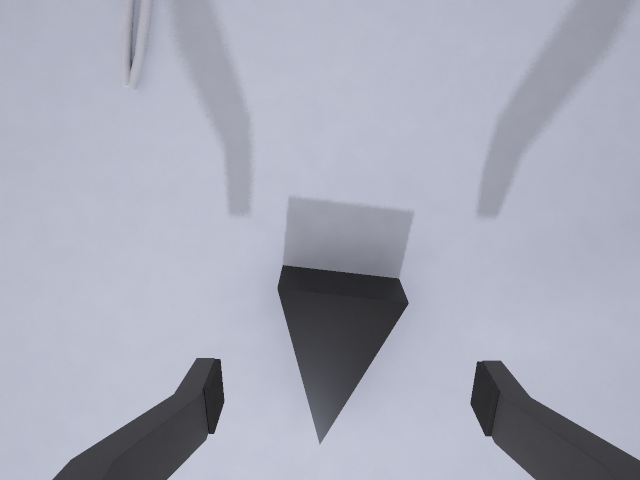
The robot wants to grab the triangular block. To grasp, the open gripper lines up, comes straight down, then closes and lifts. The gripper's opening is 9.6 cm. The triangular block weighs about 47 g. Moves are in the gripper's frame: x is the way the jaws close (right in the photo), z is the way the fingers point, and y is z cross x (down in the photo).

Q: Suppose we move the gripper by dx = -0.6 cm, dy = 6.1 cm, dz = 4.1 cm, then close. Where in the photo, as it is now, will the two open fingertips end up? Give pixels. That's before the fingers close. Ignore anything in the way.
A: [237, 423] and [419, 425]

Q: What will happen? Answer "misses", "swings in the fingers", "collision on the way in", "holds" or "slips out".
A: holds

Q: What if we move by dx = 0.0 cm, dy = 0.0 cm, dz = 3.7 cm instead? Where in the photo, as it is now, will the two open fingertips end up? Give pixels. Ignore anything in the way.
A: [240, 328] and [446, 330]

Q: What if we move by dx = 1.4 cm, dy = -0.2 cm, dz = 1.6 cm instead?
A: [263, 351] and [493, 353]

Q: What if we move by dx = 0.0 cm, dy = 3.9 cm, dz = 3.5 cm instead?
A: [245, 398] and [438, 400]

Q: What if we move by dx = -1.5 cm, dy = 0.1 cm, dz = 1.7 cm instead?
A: [196, 356] and [424, 358]
